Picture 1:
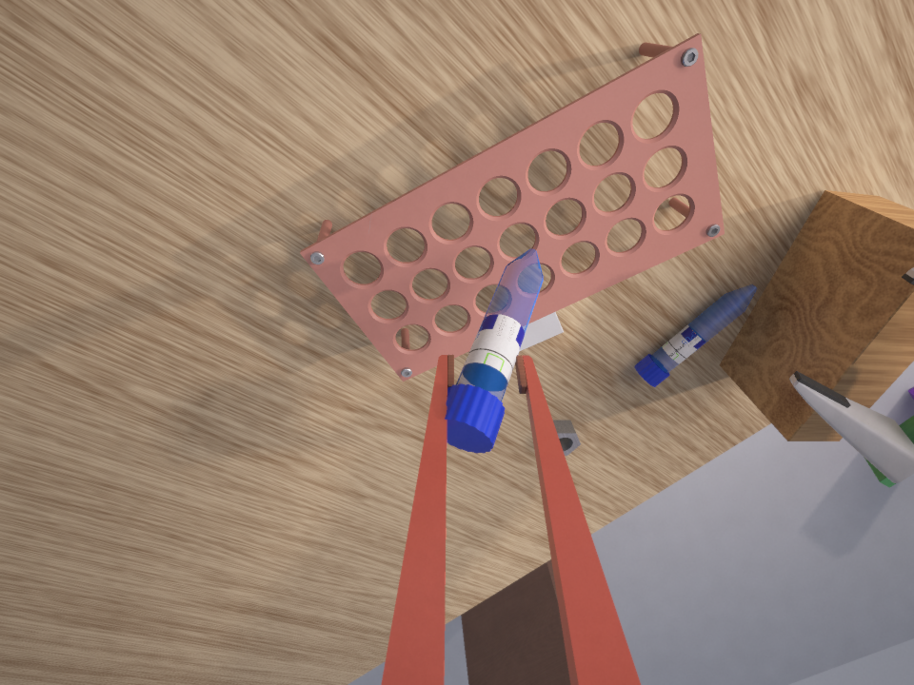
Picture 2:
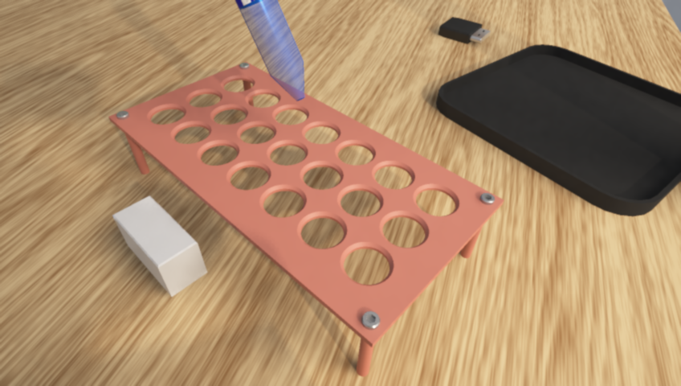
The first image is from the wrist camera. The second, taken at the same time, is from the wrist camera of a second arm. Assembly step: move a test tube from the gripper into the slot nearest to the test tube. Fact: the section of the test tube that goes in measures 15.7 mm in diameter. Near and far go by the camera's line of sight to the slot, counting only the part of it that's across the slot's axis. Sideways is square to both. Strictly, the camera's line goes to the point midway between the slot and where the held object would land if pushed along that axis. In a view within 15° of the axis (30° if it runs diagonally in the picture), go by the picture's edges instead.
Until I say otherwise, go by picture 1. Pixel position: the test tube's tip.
(532, 252)

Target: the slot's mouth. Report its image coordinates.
(518, 242)

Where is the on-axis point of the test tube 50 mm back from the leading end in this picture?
(496, 345)

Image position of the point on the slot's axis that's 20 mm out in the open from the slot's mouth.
(528, 262)

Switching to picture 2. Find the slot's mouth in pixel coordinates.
(287, 152)

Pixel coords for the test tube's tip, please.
(300, 99)

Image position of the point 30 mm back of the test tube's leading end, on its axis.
(270, 32)

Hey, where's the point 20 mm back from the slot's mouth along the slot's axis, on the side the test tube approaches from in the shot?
(284, 117)

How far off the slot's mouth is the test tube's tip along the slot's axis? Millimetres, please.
27.1 mm

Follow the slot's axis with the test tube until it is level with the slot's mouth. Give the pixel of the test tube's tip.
(302, 147)

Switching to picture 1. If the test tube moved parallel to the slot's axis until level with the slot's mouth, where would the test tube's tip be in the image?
(517, 226)

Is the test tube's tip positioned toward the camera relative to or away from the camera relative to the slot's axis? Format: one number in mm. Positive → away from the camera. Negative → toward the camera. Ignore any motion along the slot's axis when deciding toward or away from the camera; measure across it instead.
-7.3

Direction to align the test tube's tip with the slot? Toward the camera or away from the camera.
away

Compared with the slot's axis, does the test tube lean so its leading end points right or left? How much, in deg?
right, 31°

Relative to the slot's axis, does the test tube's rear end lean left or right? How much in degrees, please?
left, 31°

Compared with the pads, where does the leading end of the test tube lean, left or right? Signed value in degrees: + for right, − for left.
20

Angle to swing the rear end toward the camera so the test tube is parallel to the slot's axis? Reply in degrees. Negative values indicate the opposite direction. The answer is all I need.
1

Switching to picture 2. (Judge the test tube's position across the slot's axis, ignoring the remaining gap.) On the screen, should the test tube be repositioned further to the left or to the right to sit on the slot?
It should be repositioned further to the left.
